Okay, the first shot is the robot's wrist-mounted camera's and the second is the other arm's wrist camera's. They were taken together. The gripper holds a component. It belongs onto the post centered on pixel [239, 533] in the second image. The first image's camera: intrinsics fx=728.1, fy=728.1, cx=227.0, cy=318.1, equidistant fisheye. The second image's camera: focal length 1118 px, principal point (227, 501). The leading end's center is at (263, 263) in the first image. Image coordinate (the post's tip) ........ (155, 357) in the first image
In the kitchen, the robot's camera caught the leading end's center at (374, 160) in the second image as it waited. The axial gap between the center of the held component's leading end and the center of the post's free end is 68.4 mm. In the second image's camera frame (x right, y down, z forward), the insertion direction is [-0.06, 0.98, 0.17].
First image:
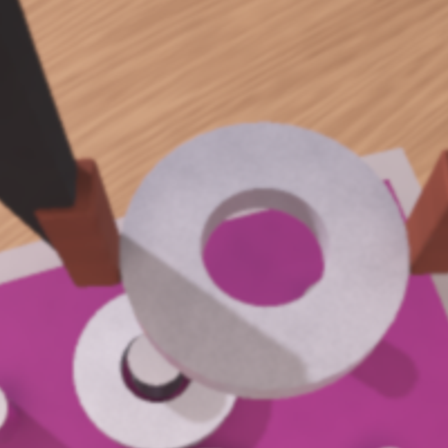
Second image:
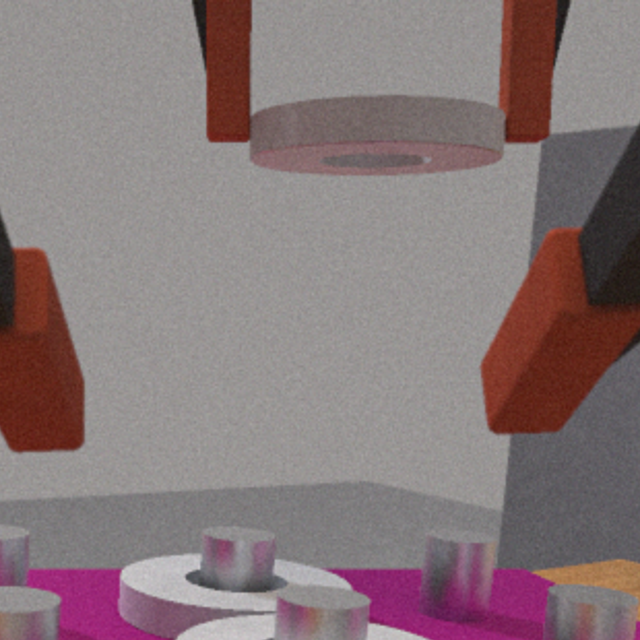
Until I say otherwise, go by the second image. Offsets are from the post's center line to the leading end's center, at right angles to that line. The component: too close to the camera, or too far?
Too close
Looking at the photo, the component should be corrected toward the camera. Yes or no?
No
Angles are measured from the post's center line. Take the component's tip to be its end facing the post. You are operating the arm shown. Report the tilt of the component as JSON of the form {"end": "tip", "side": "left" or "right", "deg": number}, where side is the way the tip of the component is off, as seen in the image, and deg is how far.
{"end": "tip", "side": "right", "deg": 3}
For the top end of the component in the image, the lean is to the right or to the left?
left
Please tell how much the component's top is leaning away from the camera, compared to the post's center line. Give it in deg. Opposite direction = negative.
0
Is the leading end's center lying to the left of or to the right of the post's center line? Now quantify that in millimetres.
19 mm right
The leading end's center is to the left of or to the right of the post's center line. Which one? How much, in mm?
19 mm right
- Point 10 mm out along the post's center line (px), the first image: (154, 346)
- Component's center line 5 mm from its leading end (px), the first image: (264, 250)
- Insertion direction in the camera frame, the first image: [-0.06, 0.31, 0.95]
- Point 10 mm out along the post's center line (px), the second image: (242, 481)
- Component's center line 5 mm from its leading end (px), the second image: (375, 131)
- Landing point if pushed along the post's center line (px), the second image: (343, 544)
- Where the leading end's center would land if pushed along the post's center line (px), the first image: (234, 369)
